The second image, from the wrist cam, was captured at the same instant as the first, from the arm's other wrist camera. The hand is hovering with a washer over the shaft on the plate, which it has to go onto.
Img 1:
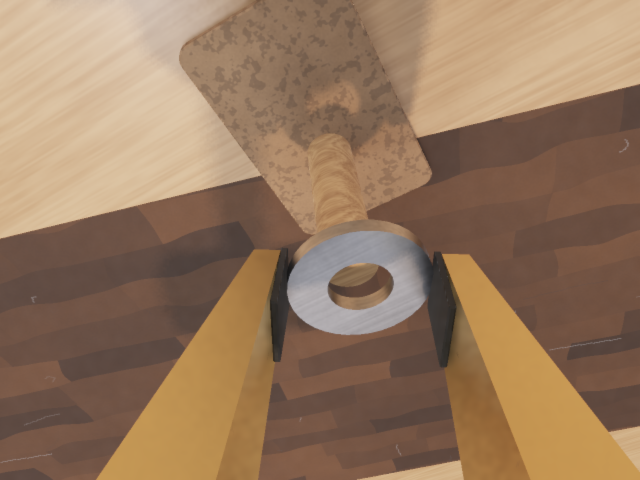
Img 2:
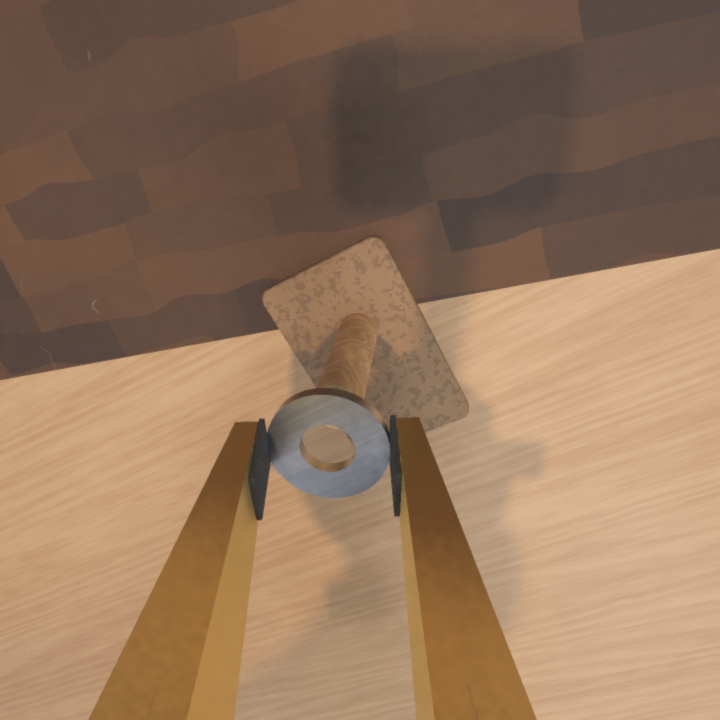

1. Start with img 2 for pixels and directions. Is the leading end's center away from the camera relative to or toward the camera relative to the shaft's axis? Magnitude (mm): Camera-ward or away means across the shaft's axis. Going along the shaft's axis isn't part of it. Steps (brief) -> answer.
Img 2: leading end at (329,440), shaft at (336,407)
Img 1: leading end at (358,275), shaft at (350,266)
Let g be the gap along the axis, d the offset away from img 2's camera, and s the offset to the right in img 2
s ≈ 0.9 mm
In img 2 it looks 9.4 mm out along the axis: 0.54 g + 0.84 d = 9.4
In img 1 it looks 2.3 mm out along the axis: 0.7 g - 0.65 d - 0.3 s = 2.3
Solving: g = 8.8 mm, d = 5.5 mm
Answer: Away, 5.5 mm

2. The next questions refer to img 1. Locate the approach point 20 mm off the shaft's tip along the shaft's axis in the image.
(361,326)

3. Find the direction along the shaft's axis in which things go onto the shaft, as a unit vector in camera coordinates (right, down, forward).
[-0.08, -0.65, 0.75]

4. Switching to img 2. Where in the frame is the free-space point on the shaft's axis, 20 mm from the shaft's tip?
(324,447)

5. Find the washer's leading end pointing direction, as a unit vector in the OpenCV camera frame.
[0.11, -0.44, 0.89]

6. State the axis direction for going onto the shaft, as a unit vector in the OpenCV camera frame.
[0.11, -0.44, 0.89]

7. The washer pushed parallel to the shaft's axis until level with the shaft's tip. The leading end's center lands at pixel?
(334,423)

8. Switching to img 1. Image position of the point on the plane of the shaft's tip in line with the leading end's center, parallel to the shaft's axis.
(353,250)

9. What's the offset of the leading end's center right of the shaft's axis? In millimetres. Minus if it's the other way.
1.6
